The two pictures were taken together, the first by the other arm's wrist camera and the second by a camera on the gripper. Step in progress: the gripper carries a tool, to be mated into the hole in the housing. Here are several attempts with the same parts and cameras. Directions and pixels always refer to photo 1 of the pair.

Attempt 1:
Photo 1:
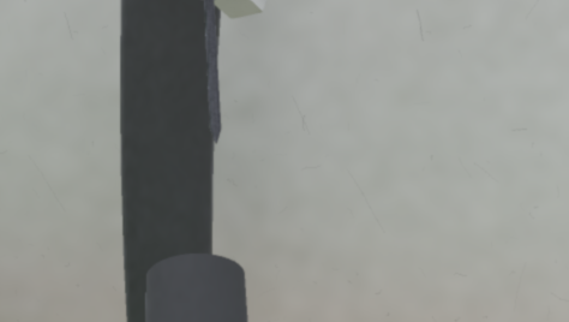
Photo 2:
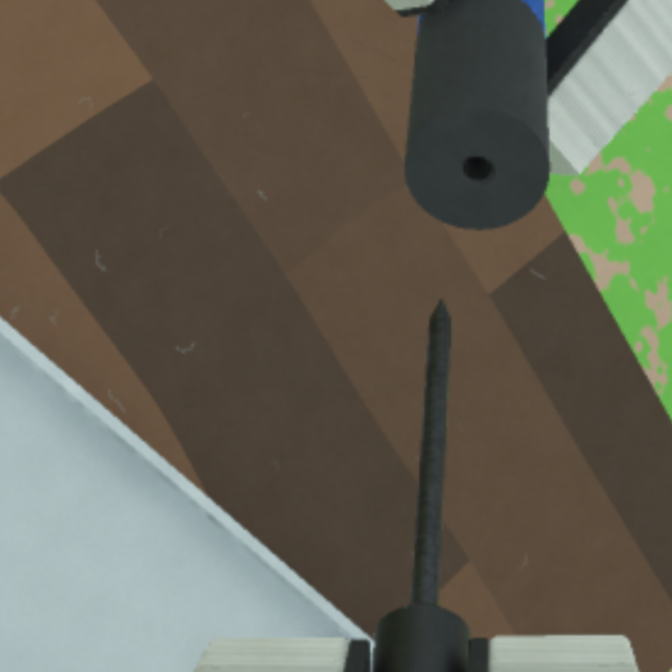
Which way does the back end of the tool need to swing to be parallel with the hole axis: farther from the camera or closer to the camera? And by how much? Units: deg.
0 degrees
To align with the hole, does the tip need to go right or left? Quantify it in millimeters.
4.1 mm left
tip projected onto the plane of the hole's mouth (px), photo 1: (223, 276)
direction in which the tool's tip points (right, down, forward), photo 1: [0.06, 0.86, -0.50]

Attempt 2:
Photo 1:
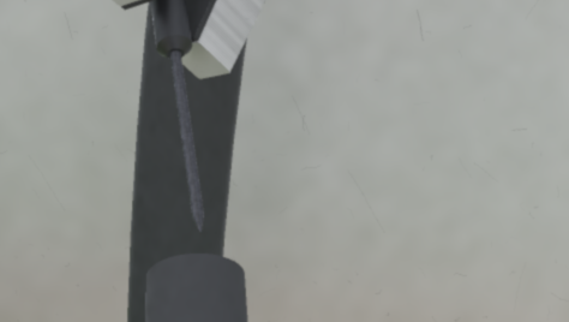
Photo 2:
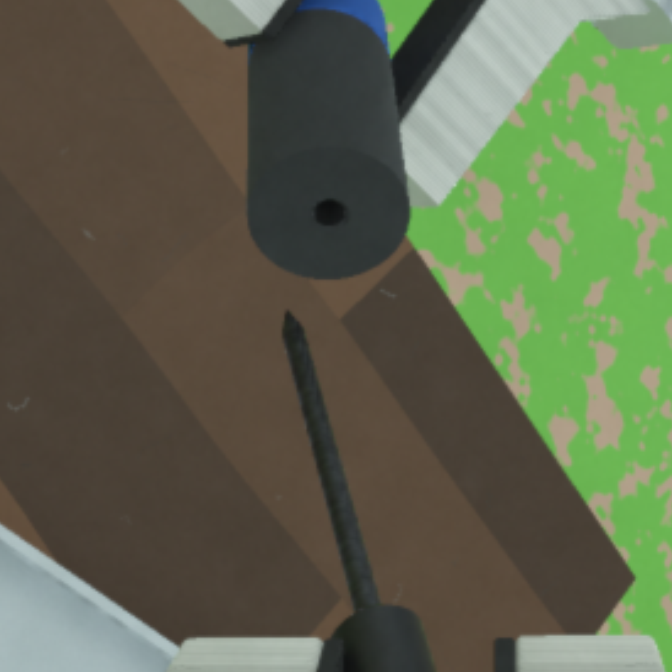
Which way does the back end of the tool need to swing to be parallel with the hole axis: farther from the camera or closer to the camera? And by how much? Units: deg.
6 degrees farther
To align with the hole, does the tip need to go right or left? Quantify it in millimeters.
1.0 mm left
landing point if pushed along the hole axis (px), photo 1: (202, 290)
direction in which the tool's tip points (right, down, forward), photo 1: [0.15, 0.91, -0.39]
